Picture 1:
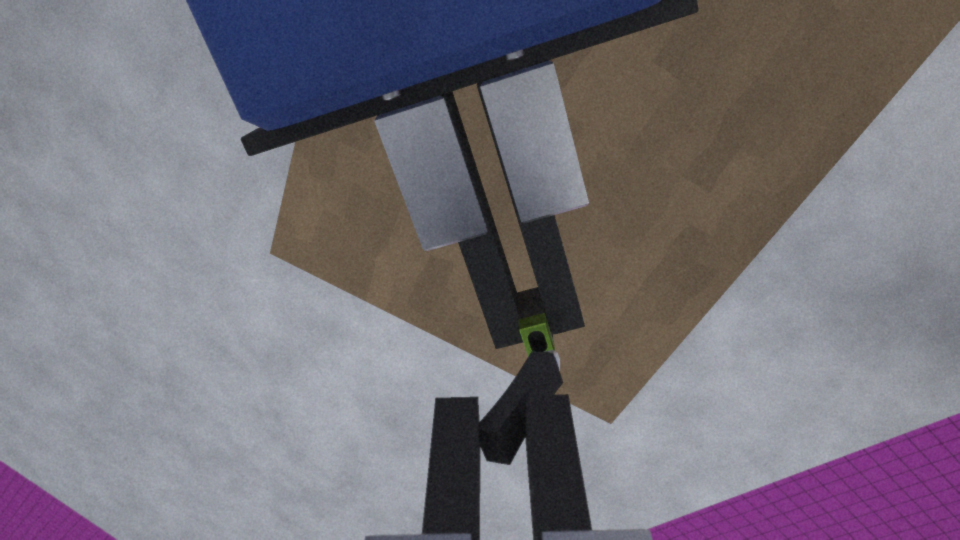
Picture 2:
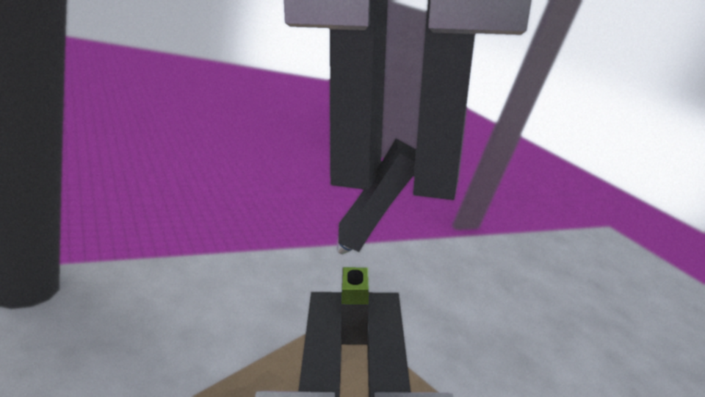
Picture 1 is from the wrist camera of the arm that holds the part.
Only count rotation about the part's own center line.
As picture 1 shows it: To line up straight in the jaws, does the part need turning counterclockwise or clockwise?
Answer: clockwise

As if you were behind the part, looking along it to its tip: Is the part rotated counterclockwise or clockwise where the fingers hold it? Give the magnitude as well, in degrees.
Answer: 19.2 degrees counterclockwise

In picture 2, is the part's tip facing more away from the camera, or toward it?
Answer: away

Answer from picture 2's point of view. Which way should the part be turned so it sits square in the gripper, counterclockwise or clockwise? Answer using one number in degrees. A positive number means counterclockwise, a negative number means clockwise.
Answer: -19.2

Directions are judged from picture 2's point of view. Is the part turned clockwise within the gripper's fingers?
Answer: no
